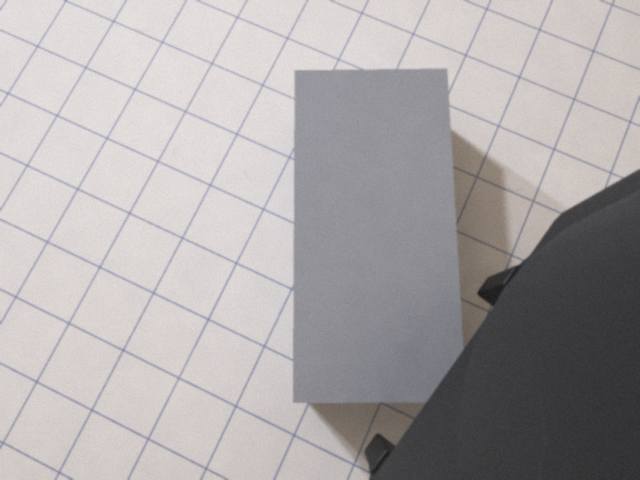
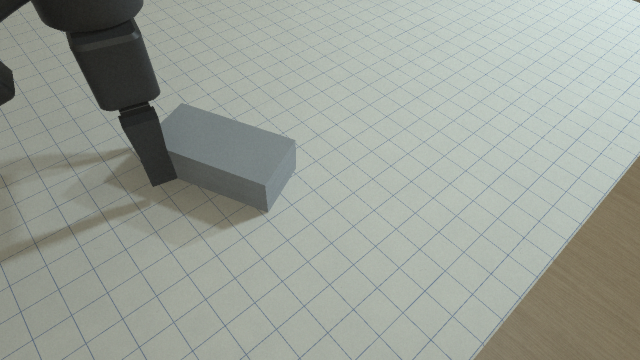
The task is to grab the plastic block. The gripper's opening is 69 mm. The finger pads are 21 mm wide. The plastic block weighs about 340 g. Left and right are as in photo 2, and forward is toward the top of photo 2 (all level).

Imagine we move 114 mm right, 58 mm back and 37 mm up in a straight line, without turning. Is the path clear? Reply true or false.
false
